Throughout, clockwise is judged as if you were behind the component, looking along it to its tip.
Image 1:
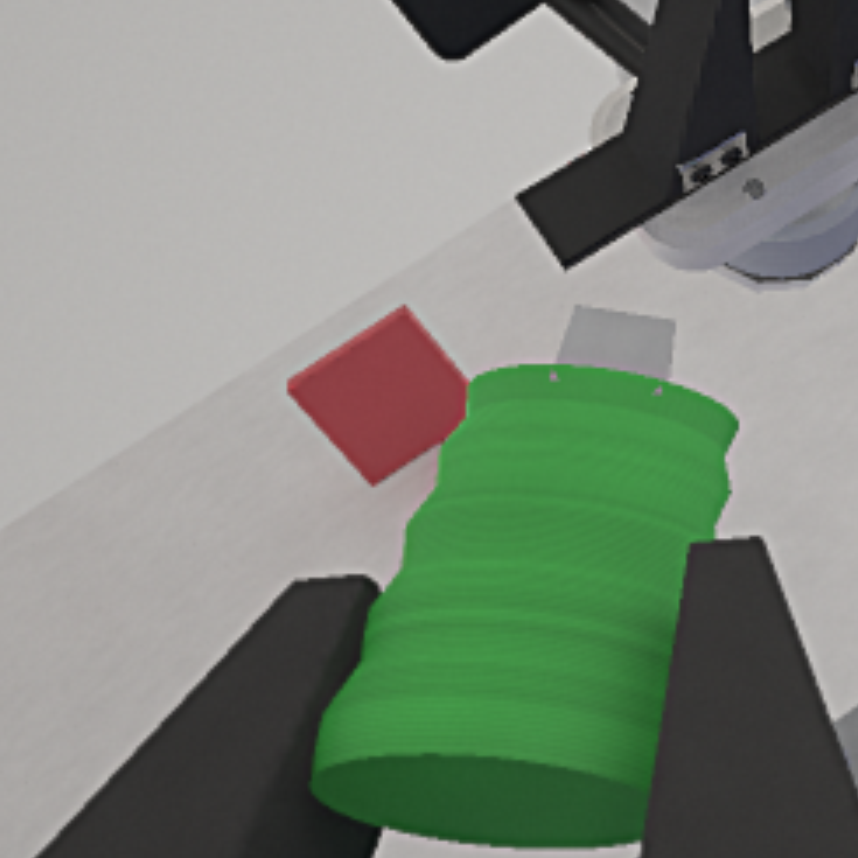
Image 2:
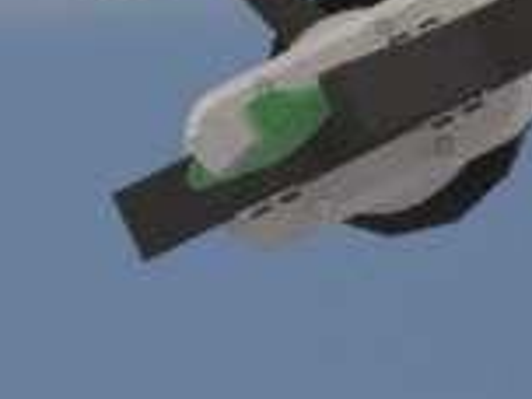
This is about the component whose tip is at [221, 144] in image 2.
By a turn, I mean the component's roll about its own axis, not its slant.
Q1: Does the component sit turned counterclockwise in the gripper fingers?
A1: No
